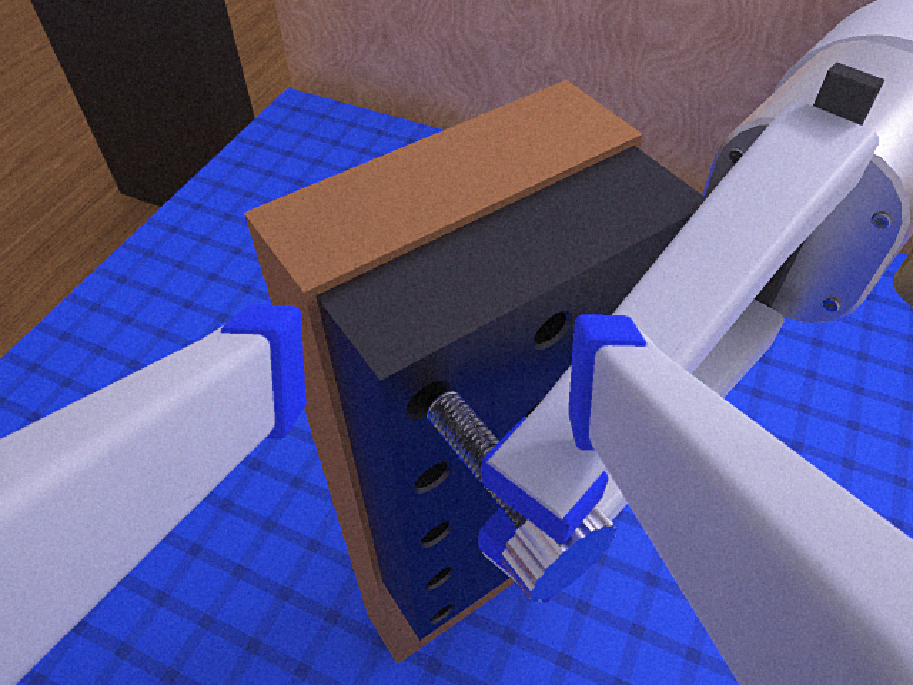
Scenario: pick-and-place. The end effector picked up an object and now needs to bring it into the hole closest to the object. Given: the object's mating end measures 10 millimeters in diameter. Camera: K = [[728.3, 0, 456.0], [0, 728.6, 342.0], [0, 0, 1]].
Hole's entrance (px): (428, 400)
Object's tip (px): (442, 405)
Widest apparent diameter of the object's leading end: 38 px
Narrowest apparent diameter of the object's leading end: 19 px
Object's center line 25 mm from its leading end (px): (502, 477)
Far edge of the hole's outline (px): (434, 408)
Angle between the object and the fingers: 104°
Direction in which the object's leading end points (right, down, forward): [-0.56, -0.62, 0.55]
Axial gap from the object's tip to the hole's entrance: 1.6 mm
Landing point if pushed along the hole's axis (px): (439, 400)
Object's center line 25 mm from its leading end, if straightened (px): (502, 479)
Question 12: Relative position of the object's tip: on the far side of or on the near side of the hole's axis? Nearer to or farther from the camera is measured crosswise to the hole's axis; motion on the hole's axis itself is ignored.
Far side
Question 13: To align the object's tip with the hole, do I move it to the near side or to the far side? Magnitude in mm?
3.6 mm to the near side
